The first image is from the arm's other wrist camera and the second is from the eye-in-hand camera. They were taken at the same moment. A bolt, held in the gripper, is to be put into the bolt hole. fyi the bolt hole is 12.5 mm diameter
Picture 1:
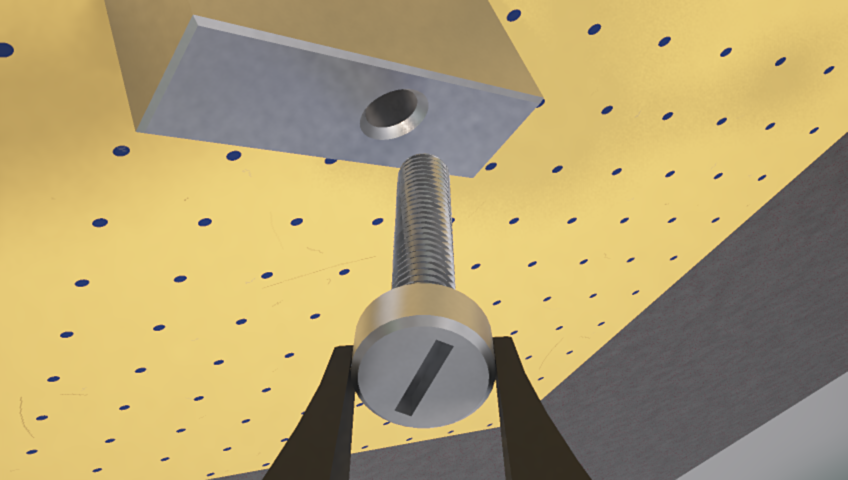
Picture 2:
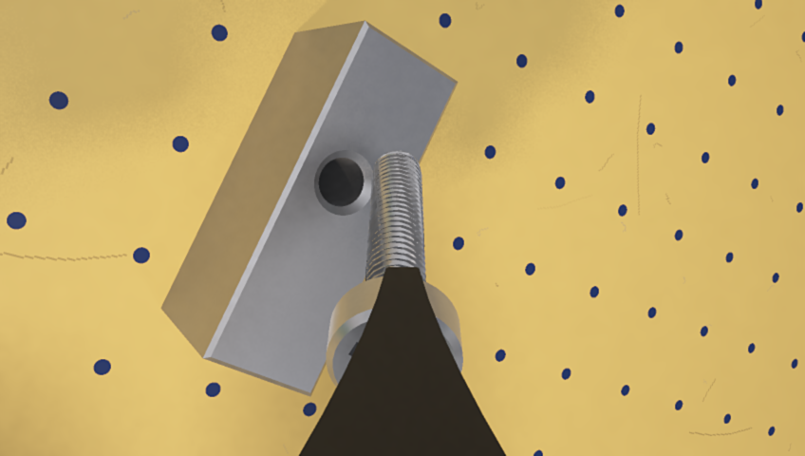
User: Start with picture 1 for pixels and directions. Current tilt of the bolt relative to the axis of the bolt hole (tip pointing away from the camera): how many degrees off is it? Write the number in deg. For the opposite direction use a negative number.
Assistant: 33
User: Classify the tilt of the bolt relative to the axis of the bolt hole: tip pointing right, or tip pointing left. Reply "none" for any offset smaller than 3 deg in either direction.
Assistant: right
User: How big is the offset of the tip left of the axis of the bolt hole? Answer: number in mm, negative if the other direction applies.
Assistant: -0.4
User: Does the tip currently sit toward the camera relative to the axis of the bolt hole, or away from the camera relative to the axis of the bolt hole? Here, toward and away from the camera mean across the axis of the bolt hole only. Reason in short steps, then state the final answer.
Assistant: Picture 1: tip at [423, 175], bolt hole at [394, 115]
Picture 2: tip at [397, 171], bolt hole at [344, 183]
Let g be the gap along the axis, d the offset away from picture 1's camera, and s the offset to the right in picture 1
s ≈ 0.4 mm
In picture 1 it looks 15.2 mm out along the axis: 0.79 g + 0.61 d = 15.2
In picture 2 it looks -5.8 mm across the axis (down is positive): -0.59 d - 0.81 s = -5.8
Solving: g = 12.1 mm, d = 9.3 mm
Answer: away
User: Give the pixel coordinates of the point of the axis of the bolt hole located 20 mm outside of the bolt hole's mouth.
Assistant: [424, 183]
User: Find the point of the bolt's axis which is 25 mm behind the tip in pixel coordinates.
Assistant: [423, 229]
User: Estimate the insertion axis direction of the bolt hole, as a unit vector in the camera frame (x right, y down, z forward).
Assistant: [-0.34, -0.80, 0.49]
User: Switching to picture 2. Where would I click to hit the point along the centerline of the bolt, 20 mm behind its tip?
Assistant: [396, 212]
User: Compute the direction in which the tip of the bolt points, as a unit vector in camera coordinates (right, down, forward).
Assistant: [0.00, -0.51, 0.86]
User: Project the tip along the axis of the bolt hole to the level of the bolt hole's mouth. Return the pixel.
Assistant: [375, 167]
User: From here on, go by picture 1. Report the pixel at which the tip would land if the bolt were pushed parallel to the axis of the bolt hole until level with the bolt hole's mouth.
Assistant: [406, 136]
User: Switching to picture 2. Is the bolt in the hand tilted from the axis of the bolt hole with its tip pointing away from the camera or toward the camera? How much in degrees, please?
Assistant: away, 22 deg
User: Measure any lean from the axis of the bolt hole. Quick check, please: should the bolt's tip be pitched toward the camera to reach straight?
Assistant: Yes
